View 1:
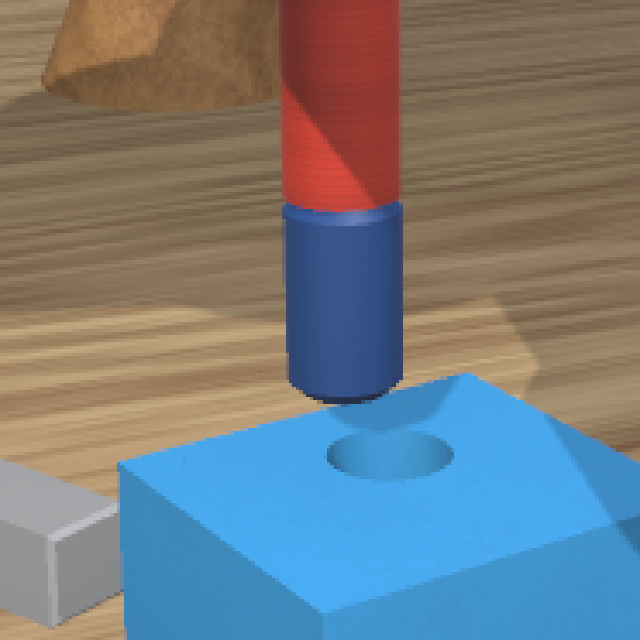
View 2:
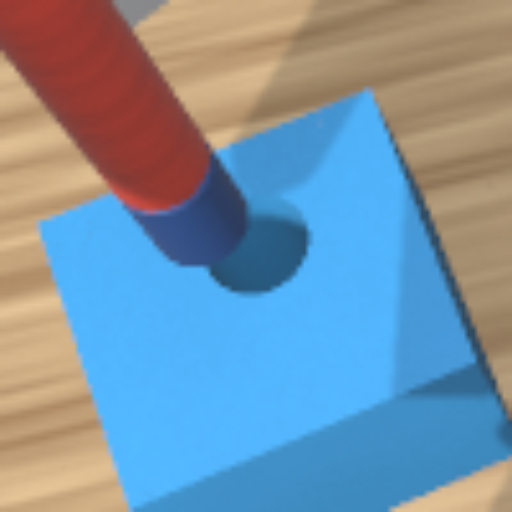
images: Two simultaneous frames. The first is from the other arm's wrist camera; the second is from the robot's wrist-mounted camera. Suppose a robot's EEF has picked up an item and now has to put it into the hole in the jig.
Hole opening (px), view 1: (389, 454)
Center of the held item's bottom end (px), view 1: (345, 387)
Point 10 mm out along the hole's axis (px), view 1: (389, 322)
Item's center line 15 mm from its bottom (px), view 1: (342, 183)
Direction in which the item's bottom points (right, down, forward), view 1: [0.01, 0.95, 0.31]
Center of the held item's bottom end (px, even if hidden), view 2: (203, 225)
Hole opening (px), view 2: (256, 244)
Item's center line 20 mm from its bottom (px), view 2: (138, 136)
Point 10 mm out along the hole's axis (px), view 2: (228, 203)
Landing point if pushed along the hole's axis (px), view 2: (218, 246)
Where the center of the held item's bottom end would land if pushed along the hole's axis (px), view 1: (346, 458)
